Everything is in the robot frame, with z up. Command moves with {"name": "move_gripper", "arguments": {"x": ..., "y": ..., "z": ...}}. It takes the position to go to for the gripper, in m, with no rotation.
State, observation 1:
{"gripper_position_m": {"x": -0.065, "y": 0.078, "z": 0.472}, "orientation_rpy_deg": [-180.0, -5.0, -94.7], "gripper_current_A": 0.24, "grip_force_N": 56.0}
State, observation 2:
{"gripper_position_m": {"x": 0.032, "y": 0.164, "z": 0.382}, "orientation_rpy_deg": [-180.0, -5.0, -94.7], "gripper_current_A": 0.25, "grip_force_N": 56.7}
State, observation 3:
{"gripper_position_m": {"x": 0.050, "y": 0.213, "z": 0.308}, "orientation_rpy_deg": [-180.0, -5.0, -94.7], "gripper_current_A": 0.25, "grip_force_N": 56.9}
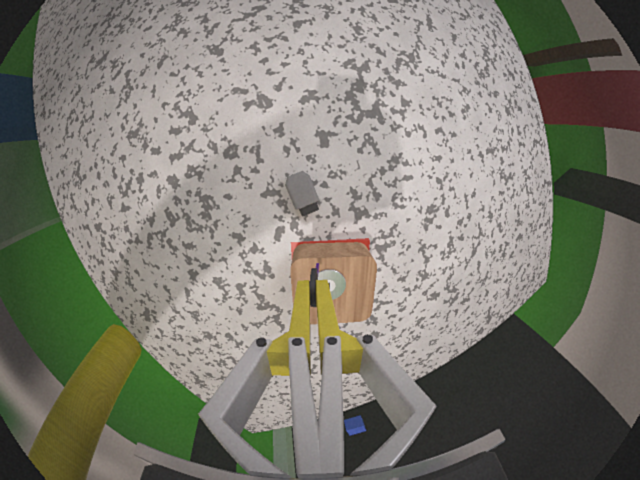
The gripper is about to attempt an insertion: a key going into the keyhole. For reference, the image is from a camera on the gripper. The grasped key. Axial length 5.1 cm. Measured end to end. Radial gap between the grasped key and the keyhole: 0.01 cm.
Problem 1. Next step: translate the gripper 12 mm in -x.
{"name": "move_gripper", "arguments": {"x": 0.038, "y": 0.213, "z": 0.308}}

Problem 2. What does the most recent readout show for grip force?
56.9 N
